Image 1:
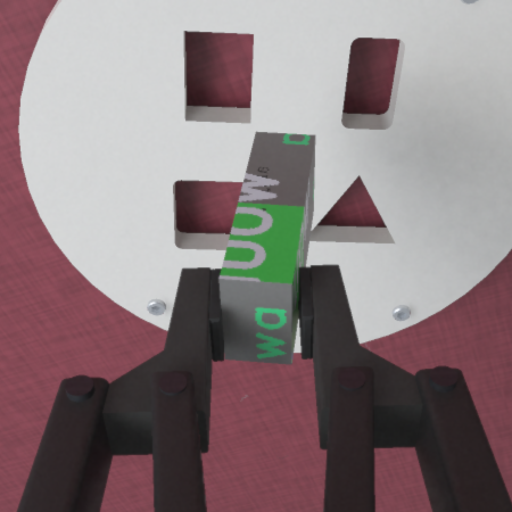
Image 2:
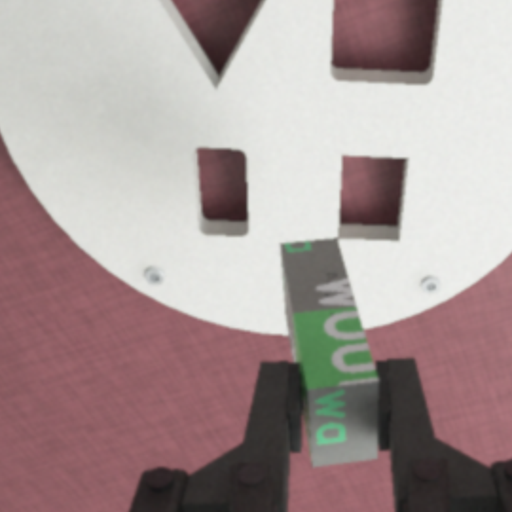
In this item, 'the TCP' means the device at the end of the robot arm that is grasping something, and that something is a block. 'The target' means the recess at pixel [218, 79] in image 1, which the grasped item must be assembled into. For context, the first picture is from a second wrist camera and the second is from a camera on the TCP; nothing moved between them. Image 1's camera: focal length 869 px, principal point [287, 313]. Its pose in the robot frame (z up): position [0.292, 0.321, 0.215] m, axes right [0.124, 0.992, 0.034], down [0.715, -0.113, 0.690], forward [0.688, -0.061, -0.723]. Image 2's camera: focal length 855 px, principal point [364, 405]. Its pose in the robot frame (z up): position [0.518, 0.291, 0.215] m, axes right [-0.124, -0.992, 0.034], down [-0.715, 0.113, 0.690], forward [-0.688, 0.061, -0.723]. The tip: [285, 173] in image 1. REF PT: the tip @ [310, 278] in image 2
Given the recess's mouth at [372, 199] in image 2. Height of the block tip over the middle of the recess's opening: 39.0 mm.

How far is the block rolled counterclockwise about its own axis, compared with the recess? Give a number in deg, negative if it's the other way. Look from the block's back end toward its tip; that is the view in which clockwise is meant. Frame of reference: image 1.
4

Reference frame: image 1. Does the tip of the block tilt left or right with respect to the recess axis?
Right

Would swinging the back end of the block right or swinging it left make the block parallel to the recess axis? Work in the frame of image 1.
Right

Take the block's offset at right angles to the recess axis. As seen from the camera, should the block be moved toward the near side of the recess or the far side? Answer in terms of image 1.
near

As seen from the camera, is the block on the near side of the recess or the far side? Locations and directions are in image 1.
far

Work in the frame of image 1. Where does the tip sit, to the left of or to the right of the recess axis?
Right

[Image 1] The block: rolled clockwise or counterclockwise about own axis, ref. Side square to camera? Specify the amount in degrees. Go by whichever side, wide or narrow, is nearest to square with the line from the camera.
Counterclockwise, 9°
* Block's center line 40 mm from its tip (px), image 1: [263, 291]
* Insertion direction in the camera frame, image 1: [-0.03, -0.69, 0.72]
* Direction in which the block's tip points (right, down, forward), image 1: [0.11, -0.69, 0.72]
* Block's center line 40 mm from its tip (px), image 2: [337, 394]
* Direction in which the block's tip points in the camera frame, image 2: [-0.18, -0.68, 0.71]
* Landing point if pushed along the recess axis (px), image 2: [312, 192]
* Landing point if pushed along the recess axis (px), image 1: [280, 86]
